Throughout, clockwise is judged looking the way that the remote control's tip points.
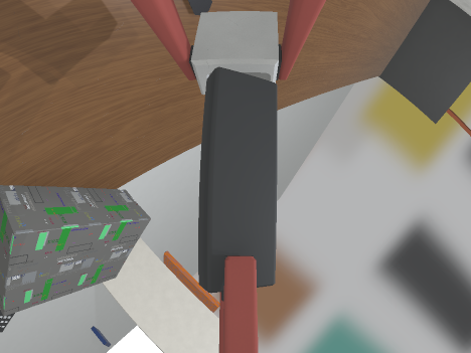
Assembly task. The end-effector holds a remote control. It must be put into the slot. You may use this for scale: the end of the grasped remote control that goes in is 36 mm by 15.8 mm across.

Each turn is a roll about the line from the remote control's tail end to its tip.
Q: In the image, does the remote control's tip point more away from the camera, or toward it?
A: away
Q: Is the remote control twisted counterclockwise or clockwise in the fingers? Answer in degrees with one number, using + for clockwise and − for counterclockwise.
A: +18.8
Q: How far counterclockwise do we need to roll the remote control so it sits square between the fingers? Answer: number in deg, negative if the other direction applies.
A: +18.8
